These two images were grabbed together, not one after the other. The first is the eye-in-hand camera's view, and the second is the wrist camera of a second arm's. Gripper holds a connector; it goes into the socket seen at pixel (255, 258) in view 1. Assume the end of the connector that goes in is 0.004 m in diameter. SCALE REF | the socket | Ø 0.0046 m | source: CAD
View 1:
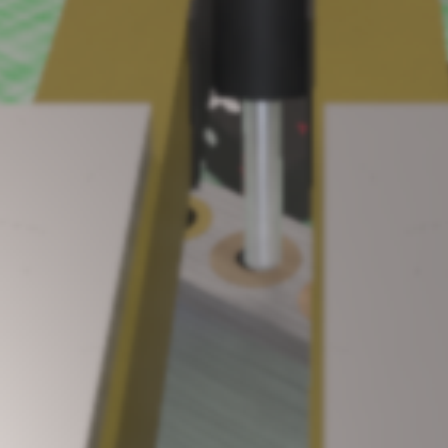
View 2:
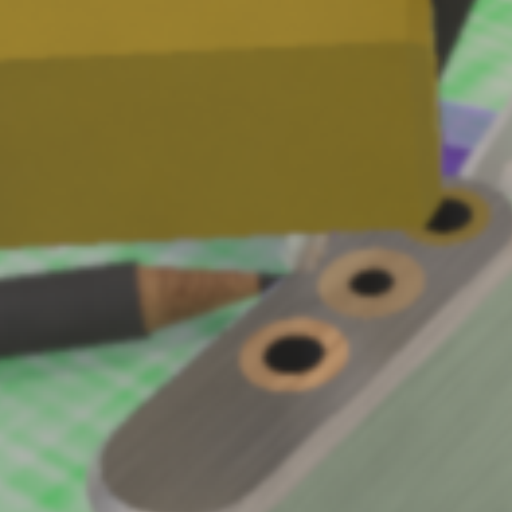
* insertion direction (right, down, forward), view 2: [0.01, 0.74, 0.67]
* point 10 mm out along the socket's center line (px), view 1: (257, 180)

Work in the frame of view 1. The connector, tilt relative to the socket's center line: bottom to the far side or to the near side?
near side

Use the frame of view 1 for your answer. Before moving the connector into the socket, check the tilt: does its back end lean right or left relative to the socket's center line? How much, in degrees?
1 degree left
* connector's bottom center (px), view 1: (263, 267)
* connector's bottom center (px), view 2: (297, 263)
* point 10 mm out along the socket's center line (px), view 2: (362, 203)

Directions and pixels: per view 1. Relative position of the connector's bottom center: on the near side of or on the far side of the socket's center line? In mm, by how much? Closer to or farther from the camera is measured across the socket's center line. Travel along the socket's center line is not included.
6.8 mm to the near side

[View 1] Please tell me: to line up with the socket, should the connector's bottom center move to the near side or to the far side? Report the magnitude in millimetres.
6.8 mm to the far side
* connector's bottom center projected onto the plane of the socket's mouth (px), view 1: (262, 297)
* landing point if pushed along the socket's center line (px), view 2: (301, 293)
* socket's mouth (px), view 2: (371, 282)
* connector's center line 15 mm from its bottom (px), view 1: (262, 123)
